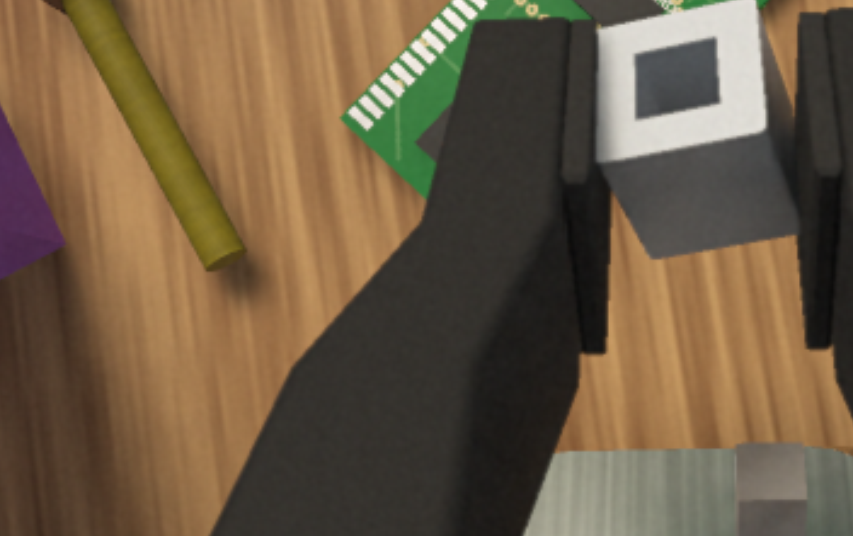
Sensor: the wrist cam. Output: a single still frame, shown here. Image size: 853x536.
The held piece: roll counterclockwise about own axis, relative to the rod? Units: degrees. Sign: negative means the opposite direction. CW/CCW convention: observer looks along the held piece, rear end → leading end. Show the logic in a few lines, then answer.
Across its leading end, its midline runs from [647, 197] to [799, 168]
Matched to the rod, that would run from [647, 197] to [799, 168]
So it's rolled about 0°
=> 0
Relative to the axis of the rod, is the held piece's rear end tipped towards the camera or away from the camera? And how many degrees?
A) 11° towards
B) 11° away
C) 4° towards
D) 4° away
A
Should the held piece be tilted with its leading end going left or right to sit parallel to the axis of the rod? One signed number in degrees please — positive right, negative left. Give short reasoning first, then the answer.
Leading end at [722, 183]
10 mm back along its center line: [695, 122]
If it were straight, that would be at [721, 104]
The difference has a component of 25.5 px left
At about 11.03 px/mm, that's 25.5 / 11.03 = 2.3 mm
Its rear end leans asin(2.3 / 10) = 13° that way, so its leading end points right
=> -13
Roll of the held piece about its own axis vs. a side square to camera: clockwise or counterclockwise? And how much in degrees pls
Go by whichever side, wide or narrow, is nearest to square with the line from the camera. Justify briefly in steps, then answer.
Across its leading end, its midline runs from [647, 197] to [799, 168]
Square to the camera, that would run from [650, 214] to [794, 151]
So it's rolled about 16° clockwise
=> 16° clockwise
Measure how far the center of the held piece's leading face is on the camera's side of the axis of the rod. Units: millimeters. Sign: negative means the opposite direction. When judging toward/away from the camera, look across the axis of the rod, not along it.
-15.8
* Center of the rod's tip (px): [770, 470]
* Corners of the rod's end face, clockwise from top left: [735, 443], [802, 442], [807, 499], [737, 500]
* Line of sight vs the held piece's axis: 37°
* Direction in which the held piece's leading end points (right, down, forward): [0.29, 0.54, 0.79]
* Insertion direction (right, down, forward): [0.05, 0.70, 0.71]
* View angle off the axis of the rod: 35°
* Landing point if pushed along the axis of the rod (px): [724, 347]
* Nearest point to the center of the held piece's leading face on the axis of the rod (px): [775, 309]
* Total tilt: 17°
